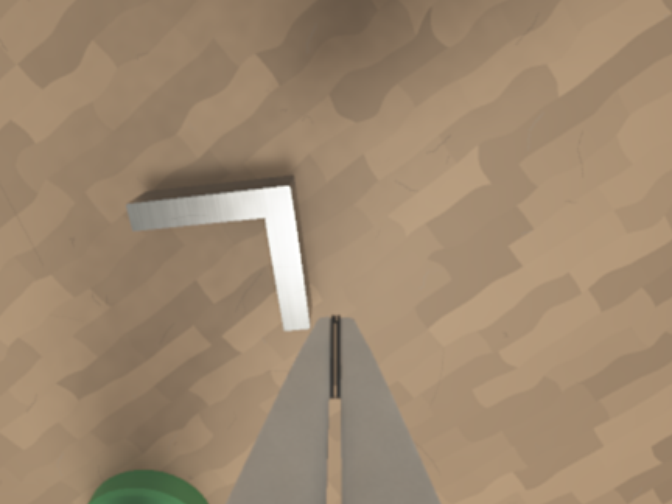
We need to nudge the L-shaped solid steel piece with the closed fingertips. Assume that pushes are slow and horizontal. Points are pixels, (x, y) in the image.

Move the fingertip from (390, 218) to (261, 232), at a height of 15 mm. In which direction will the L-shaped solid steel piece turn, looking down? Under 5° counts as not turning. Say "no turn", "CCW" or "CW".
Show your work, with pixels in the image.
In the image, it goes mostly left.
The center of mass is at (249, 230).
The push's line passes through the center of mass.
Pushing left, through the center of mass, slides it with almost no turn.
Answer: no turn
